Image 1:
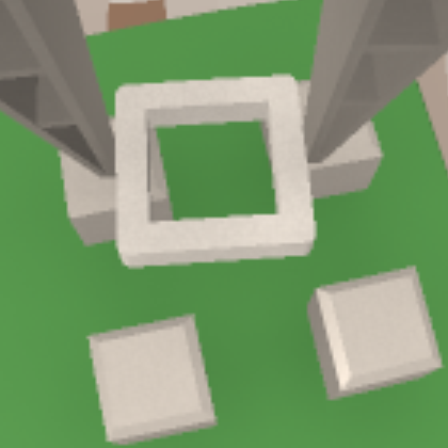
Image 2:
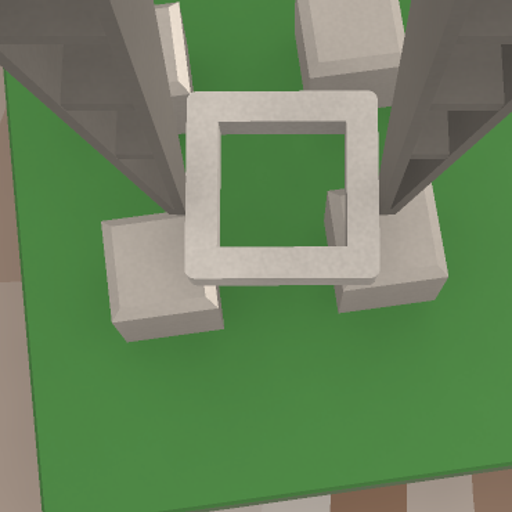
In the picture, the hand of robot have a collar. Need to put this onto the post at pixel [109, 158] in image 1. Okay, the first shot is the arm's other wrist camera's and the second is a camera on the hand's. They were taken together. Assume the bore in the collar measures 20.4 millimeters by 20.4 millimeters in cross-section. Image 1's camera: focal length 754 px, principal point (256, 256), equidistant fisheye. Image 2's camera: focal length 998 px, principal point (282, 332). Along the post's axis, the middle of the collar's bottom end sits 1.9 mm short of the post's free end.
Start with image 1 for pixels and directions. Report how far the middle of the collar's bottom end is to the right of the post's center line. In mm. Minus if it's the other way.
16.3
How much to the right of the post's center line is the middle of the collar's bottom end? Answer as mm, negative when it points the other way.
16.3
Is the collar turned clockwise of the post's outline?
Yes.
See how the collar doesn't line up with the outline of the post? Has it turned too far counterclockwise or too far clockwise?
clockwise
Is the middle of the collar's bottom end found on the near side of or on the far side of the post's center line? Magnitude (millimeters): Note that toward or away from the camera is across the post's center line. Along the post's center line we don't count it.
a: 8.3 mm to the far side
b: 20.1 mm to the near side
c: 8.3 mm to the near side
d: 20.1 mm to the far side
c
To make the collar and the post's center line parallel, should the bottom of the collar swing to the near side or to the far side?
Far side
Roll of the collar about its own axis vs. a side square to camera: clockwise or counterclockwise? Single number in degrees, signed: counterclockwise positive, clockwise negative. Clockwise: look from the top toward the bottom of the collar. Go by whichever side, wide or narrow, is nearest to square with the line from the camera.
1
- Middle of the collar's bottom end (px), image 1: (211, 176)
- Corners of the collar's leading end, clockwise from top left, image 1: (120, 105), (292, 94), (312, 255), (122, 268)
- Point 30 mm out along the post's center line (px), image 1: (77, 70)
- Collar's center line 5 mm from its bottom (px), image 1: (211, 162)
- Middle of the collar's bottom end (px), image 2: (282, 194)
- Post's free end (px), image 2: (388, 230)
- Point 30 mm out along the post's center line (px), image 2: (410, 161)
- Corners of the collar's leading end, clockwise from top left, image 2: (190, 105), (374, 104), (376, 285), (188, 285)
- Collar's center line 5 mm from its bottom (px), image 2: (282, 185)
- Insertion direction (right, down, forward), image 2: [0.00, 0.21, 0.98]
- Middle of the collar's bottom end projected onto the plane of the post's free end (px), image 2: (282, 198)
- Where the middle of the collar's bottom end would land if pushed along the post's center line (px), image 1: (211, 180)
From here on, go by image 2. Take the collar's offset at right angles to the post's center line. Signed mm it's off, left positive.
18.0 mm
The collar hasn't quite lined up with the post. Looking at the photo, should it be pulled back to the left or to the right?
It should be pulled back to the right.
